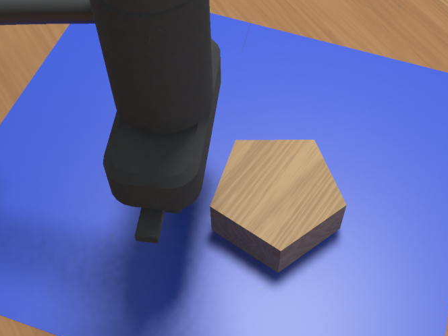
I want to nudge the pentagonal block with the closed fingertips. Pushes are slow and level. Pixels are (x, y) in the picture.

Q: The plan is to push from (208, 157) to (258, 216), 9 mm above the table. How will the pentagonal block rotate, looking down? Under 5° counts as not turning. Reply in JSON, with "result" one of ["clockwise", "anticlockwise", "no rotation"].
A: {"result": "anticlockwise"}
